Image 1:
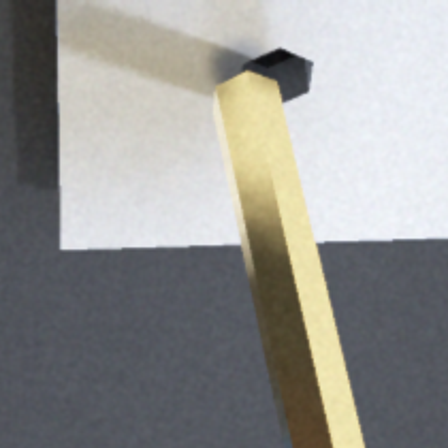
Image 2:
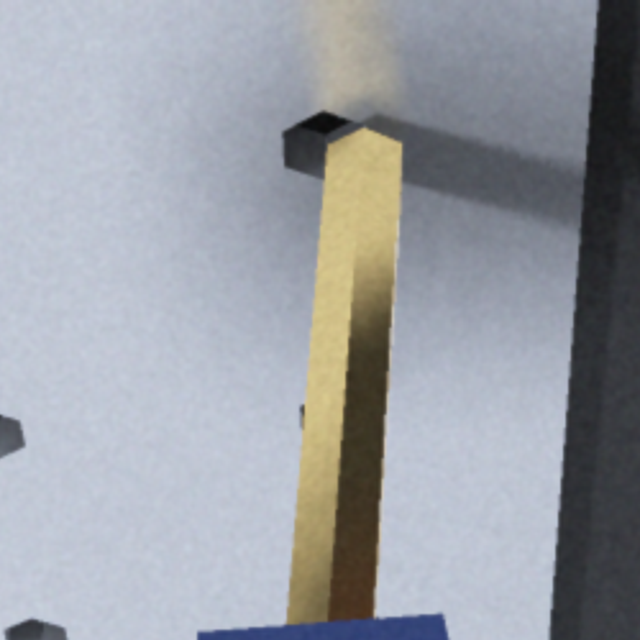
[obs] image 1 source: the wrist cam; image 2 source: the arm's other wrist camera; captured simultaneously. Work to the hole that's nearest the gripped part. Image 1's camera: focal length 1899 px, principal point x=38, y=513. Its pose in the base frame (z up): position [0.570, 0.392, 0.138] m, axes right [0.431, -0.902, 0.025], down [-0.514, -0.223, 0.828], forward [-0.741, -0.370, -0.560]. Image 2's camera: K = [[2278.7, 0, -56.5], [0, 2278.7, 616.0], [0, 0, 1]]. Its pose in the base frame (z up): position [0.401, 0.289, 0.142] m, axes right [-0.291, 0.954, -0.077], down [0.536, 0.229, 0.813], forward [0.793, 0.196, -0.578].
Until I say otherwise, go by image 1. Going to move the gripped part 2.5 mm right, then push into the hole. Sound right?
No. Swing the gripped part's tail end 4.1° left and 2.2° to the near side, pivoting on its leading end. Then make that move, and guide it straight in.
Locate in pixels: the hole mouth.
x=276, y=78
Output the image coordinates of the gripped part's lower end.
x=244, y=93
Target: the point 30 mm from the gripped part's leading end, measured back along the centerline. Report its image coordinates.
x=319, y=429
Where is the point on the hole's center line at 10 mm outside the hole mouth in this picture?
x=290, y=178
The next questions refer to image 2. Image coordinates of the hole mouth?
x=324, y=146
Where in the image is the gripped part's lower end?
x=365, y=156
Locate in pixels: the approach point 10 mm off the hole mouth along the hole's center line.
x=327, y=262
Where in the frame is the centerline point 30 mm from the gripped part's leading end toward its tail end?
x=337, y=534
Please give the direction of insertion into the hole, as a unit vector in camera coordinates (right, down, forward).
[0.08, -0.81, 0.58]
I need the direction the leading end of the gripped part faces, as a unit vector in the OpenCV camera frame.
[0.16, -0.80, 0.58]
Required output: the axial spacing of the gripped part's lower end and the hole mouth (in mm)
1.3 mm
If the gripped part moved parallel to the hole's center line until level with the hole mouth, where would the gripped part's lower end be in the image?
x=364, y=141
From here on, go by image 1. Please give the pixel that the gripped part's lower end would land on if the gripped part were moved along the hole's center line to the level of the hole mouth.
x=242, y=80
